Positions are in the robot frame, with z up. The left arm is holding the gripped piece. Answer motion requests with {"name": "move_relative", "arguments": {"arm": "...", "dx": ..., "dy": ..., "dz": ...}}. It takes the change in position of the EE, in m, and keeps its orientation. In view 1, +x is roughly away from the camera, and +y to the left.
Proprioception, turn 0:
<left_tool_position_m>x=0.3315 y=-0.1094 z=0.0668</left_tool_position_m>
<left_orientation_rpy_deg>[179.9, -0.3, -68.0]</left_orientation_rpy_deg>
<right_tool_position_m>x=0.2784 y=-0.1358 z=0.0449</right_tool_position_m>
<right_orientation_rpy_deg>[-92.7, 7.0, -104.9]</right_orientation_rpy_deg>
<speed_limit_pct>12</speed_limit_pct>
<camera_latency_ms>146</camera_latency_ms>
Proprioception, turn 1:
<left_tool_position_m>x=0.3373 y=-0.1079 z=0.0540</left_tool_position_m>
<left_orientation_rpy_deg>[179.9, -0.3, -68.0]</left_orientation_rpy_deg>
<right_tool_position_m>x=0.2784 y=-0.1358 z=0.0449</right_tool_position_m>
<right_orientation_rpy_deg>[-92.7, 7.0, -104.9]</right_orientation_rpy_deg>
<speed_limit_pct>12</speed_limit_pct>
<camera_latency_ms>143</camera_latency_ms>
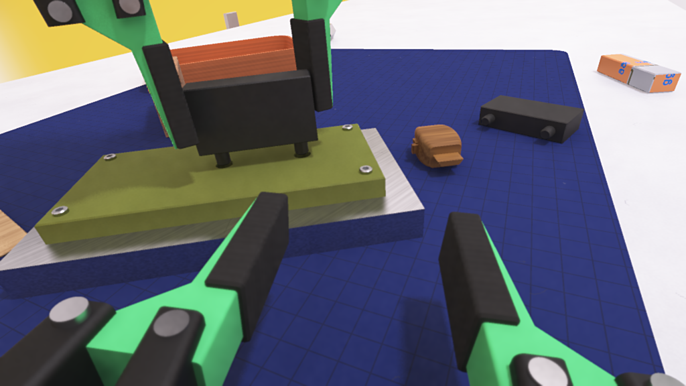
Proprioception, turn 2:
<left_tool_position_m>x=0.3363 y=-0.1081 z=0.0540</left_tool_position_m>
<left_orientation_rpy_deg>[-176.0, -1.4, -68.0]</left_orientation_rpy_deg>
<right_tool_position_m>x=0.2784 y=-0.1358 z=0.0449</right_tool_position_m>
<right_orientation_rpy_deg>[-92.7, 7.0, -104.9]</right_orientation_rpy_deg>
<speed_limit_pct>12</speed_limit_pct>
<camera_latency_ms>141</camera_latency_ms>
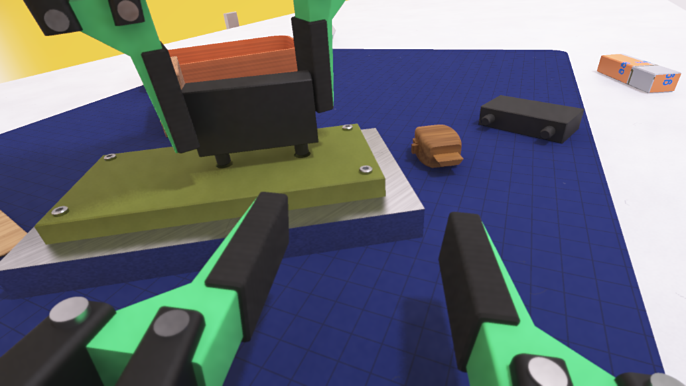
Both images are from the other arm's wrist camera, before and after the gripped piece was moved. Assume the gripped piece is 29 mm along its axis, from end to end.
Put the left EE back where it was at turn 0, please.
{"name": "move_relative", "arguments": {"arm": "left", "dx": -0.0048, "dy": -0.0013, "dz": 0.0128}}
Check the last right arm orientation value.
[-92.7, 7.0, -104.9]
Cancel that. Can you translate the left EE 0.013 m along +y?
{"name": "move_relative", "arguments": {"arm": "left", "dx": 0.0000, "dy": 0.0130, "dz": 0.0000}}
